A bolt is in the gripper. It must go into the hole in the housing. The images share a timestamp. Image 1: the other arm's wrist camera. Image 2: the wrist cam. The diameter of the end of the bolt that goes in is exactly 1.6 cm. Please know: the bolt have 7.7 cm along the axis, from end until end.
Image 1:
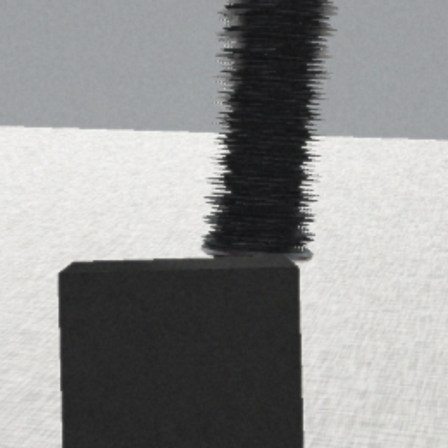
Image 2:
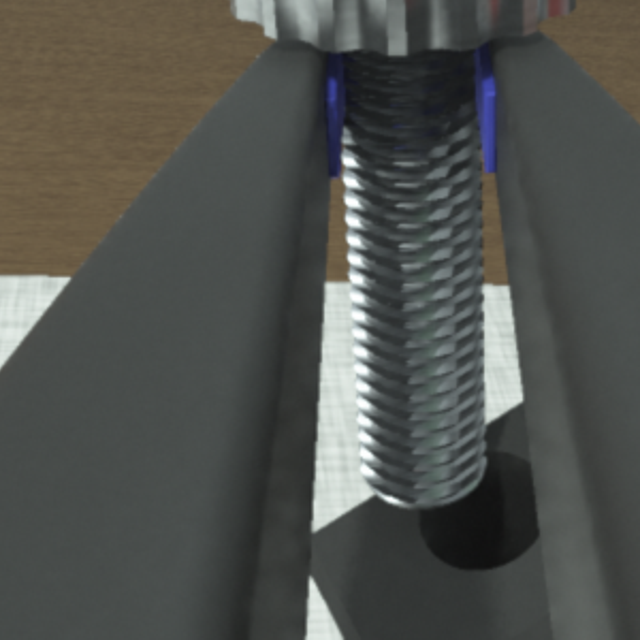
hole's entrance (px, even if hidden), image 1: (201, 274)
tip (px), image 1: (256, 256)
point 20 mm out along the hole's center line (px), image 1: (197, 124)
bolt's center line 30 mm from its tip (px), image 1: (277, 18)
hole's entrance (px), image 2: (483, 508)
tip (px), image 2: (423, 466)
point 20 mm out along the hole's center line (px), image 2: (441, 409)
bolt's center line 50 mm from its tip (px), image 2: (410, 109)
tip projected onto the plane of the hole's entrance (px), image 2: (429, 480)
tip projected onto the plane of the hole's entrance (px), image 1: (257, 277)
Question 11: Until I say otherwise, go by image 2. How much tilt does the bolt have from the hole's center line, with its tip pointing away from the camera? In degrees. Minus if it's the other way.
-8.3
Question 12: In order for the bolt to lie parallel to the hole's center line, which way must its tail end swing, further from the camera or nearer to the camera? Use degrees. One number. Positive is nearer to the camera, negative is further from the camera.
8.3
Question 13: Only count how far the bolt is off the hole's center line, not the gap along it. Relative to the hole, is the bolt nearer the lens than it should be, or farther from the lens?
Farther
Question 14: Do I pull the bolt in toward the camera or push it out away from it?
Pull it in toward the camera, 7 mm.
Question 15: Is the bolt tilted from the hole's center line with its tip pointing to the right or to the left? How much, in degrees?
left, 17.1°
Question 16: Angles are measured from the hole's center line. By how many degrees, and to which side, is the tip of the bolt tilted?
17.1° to the left
